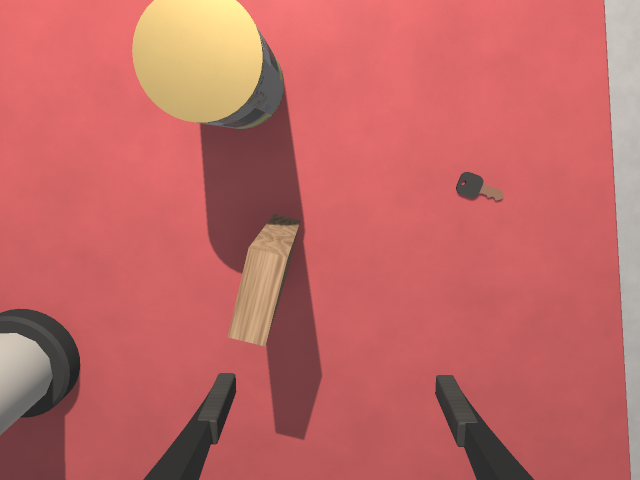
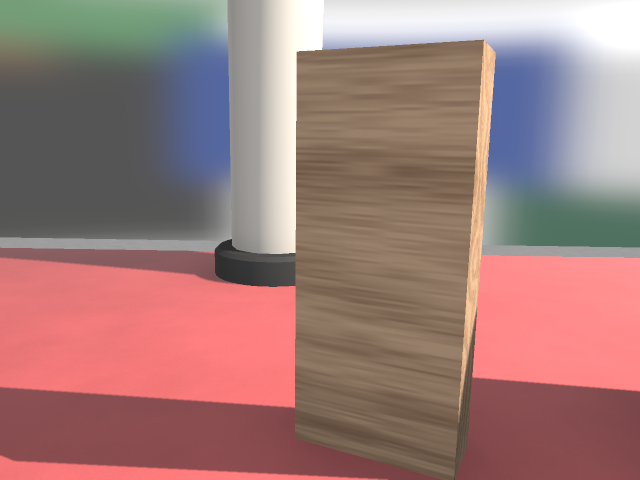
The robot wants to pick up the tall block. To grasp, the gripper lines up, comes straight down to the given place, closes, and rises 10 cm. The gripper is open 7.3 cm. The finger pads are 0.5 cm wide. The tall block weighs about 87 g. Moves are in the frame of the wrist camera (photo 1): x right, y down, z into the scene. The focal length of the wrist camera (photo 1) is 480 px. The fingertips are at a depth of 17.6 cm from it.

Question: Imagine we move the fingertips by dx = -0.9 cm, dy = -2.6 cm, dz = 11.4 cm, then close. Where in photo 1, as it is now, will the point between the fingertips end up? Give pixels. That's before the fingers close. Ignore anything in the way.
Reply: [313, 284]

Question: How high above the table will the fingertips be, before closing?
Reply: 9.9 cm

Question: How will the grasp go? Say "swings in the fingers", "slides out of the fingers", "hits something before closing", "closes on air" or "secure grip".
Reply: hits something before closing

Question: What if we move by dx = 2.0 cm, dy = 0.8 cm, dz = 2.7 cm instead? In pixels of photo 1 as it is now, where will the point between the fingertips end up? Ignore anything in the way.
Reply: [381, 383]

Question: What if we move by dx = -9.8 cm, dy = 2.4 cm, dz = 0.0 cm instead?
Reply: [69, 449]
